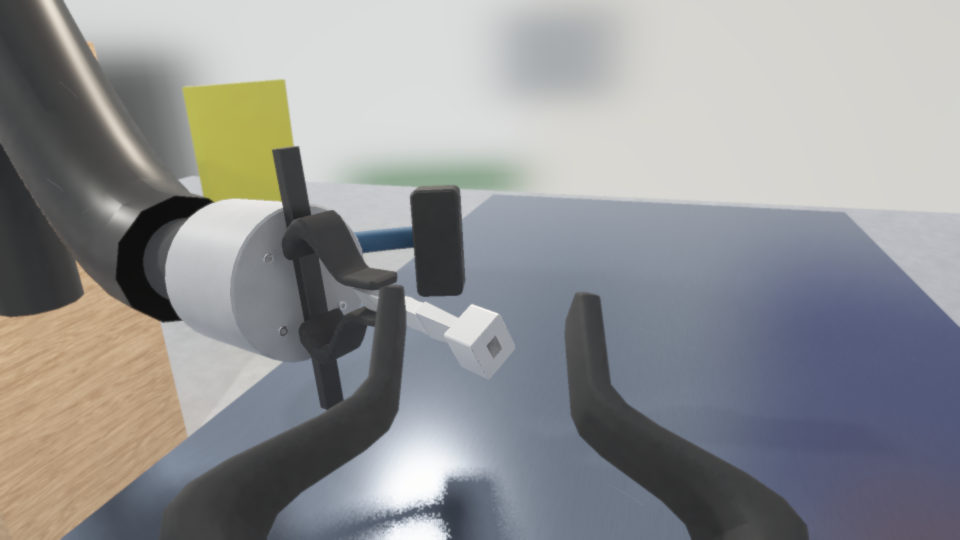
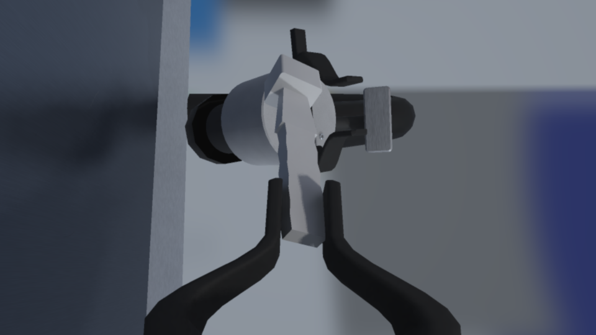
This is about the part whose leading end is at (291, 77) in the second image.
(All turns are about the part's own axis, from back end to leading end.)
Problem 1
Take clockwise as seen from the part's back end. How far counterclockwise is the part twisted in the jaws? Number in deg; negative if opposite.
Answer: -26
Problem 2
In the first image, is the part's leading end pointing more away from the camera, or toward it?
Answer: Toward
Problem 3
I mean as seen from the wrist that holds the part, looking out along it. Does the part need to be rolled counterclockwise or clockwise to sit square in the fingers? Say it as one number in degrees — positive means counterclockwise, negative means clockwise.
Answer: 26
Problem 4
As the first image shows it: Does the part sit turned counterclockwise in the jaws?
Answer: Yes
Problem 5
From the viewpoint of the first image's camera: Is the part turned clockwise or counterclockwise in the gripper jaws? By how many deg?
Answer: Counterclockwise, 26°
